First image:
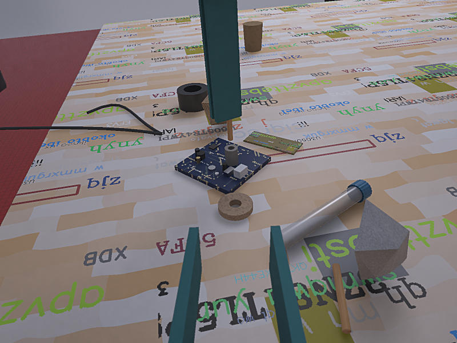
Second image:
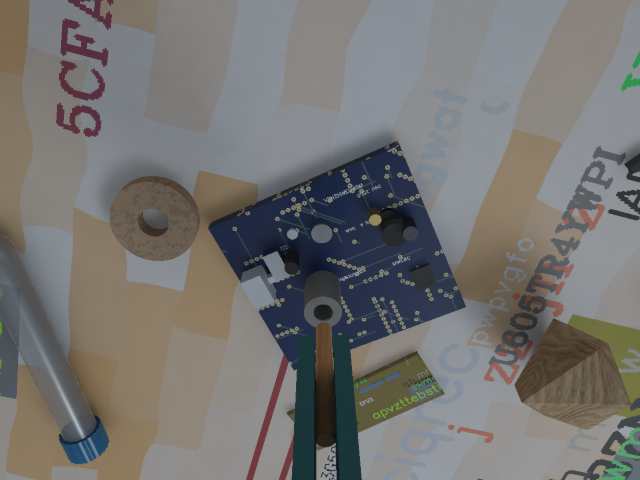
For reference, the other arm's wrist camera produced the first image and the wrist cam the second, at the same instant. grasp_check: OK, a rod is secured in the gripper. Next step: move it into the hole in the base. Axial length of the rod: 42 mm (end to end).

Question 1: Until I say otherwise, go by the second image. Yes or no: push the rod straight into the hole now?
Yes. It's lined up and straight, so slide it straight in.
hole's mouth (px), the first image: [231, 147]
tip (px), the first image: [230, 139]
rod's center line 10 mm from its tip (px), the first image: [229, 129]
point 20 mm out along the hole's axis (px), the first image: [229, 127]
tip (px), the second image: [323, 328]
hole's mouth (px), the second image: [322, 312]
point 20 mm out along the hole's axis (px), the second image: [323, 354]
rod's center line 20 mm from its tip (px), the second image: [324, 374]
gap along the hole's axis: 8 mm
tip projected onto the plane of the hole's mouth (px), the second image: [323, 312]
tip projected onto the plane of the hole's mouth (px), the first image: [230, 147]
